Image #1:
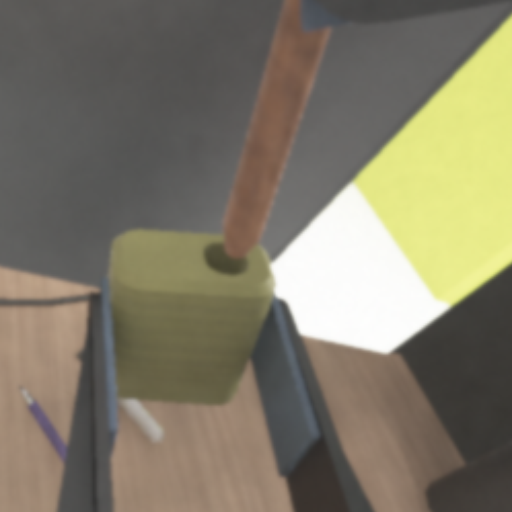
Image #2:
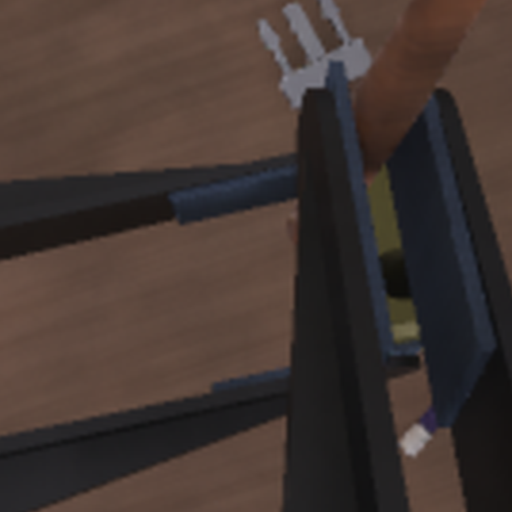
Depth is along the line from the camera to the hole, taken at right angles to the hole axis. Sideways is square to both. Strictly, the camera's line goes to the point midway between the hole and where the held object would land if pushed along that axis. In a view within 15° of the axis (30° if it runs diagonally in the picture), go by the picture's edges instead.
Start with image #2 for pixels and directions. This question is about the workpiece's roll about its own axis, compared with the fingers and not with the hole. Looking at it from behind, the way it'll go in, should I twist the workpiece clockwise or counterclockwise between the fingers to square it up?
clockwise
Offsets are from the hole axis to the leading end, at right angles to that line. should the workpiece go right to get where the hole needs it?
yes
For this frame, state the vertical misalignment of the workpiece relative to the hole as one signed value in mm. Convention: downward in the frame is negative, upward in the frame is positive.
+2.6 mm
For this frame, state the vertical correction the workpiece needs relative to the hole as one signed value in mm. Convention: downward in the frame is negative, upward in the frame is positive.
-2.6 mm
